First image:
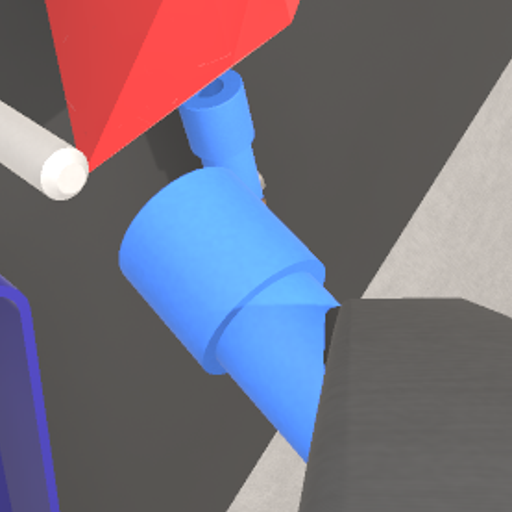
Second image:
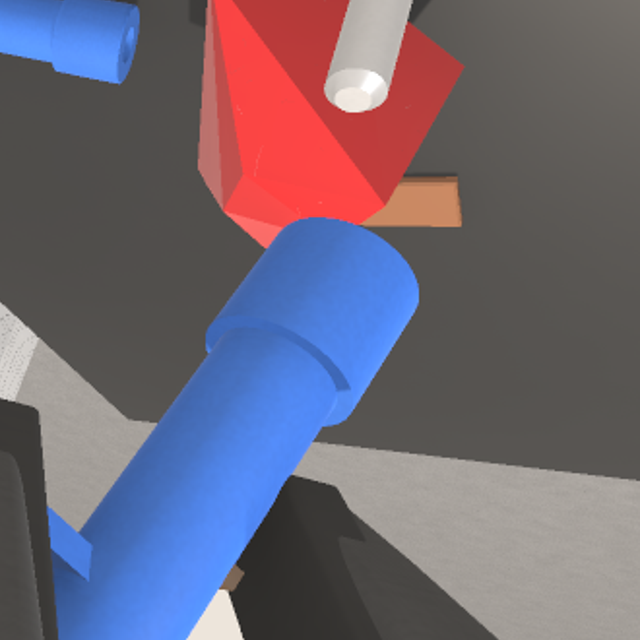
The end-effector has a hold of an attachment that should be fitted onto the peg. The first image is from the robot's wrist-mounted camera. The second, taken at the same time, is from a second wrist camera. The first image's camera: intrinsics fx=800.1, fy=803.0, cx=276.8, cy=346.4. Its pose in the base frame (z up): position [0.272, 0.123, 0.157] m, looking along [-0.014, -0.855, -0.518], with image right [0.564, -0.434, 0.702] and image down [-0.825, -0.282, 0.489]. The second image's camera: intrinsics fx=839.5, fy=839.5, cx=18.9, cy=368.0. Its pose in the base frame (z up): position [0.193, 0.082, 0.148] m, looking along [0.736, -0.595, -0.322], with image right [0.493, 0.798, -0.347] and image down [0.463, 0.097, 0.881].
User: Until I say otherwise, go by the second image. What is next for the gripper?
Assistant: Tilt the attachment's rear end 15° right and 8° away from the camera, pivoting on its leading end. Shift the attachment 4.1 mm left and 1.1 mm towards the camera. Then guide it straight on.
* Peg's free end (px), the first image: (71, 178)
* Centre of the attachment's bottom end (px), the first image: (180, 225)
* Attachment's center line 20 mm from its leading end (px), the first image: (293, 349)
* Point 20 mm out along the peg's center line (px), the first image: (166, 242)
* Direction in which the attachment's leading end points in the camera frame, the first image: [-0.64, -0.70, 0.32]
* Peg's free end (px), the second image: (352, 100)
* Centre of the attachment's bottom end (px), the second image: (343, 273)
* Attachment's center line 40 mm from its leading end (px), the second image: (149, 558)
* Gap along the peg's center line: 23.3 mm
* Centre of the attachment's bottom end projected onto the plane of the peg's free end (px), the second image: (386, 111)
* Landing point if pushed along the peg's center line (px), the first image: (64, 150)
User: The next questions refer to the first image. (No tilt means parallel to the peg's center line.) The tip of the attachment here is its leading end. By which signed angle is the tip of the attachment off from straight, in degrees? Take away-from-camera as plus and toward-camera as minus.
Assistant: -11°
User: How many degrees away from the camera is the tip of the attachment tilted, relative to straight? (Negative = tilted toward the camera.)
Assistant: -11°
